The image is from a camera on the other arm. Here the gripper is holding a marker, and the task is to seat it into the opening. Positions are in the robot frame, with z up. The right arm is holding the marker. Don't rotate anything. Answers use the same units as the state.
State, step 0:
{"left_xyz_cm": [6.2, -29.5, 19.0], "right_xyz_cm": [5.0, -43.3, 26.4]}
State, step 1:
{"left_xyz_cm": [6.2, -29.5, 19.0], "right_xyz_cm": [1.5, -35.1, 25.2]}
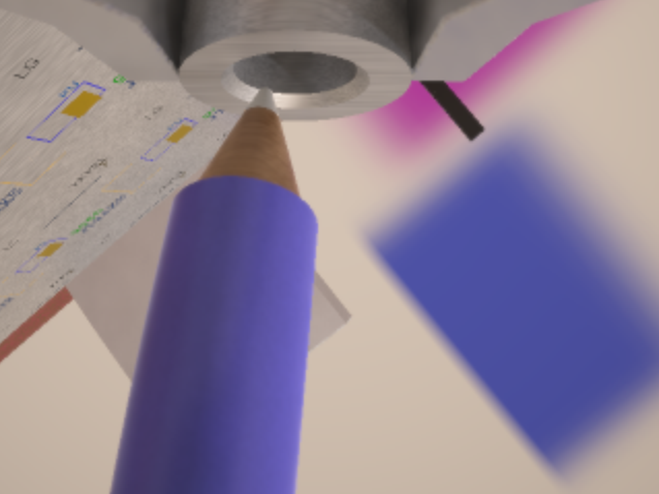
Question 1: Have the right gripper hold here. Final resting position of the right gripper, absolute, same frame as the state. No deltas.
[1.5, -35.1, 25.2]
